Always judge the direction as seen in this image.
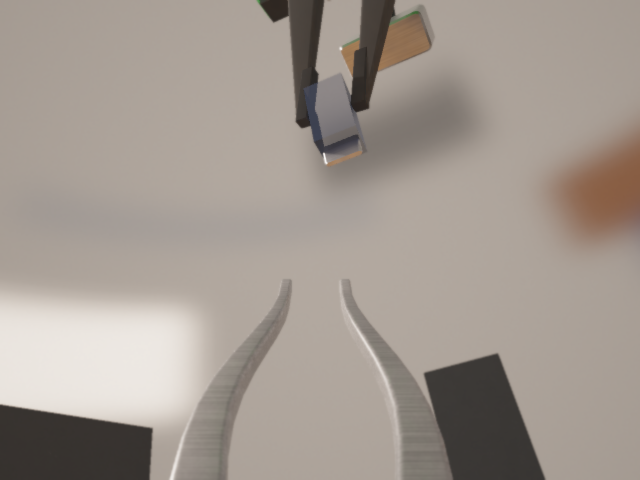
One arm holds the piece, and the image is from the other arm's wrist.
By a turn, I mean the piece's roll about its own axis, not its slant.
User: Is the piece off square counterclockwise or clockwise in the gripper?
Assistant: Clockwise
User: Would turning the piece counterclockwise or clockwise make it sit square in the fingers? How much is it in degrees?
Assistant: 8 degrees counterclockwise
